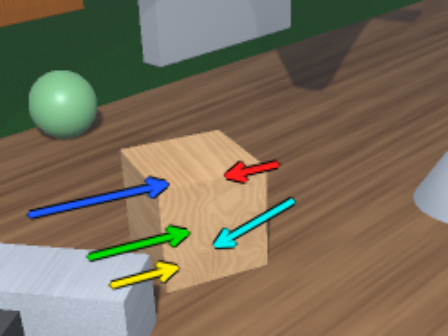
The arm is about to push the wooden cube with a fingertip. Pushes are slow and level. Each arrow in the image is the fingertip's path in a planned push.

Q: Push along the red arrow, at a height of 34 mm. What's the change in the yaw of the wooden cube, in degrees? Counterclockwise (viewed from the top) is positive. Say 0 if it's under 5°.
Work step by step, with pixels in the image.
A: The push goes from (276, 164) to (228, 175).
In the image, it goes mostly left.
The center of mass is at (194, 207). Projected to the push's height, it's at (192, 183).
The push's line passes through the center of mass.
Pushing left, through the center of mass, slides it with almost no turn.
Answer: 0
